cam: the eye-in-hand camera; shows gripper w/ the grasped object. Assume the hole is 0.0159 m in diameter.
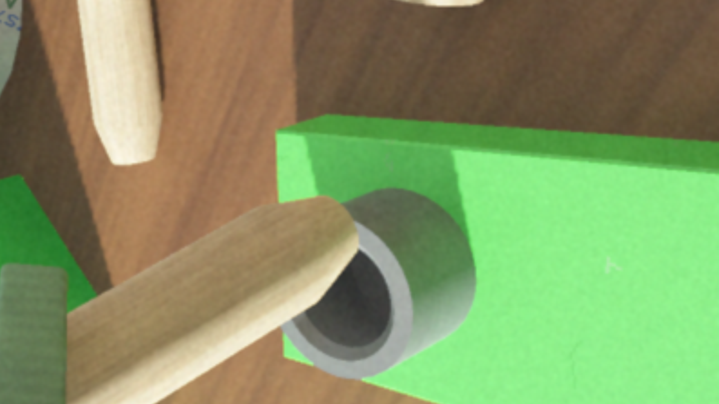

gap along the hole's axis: 9.7 mm
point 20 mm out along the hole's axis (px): (240, 342)
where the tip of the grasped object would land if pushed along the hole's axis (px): (378, 208)
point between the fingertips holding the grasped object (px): (23, 389)
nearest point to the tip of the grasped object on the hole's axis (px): (291, 318)

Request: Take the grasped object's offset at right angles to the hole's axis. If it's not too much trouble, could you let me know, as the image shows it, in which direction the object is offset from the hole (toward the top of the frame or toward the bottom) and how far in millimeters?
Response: Toward the top of the frame, 8.8 mm

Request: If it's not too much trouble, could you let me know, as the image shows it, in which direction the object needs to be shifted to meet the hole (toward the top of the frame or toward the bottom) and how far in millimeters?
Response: Toward the bottom of the frame, 8.8 mm

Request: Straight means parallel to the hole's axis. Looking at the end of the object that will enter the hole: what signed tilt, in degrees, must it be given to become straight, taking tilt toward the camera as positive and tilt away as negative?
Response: -16°

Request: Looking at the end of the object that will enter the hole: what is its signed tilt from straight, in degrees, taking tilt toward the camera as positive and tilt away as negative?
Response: 16°
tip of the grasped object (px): (332, 226)
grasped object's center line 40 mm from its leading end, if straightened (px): (93, 323)
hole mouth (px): (335, 297)

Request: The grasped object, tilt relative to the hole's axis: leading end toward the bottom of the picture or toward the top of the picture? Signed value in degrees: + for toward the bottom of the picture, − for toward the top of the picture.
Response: -7

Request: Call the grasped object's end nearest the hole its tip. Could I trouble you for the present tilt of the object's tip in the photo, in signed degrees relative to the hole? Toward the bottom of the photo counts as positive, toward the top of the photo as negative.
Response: -7°

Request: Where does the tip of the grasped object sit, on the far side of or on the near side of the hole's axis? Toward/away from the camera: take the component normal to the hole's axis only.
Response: near side

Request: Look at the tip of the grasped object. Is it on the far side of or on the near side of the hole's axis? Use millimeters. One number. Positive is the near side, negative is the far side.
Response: 13.1
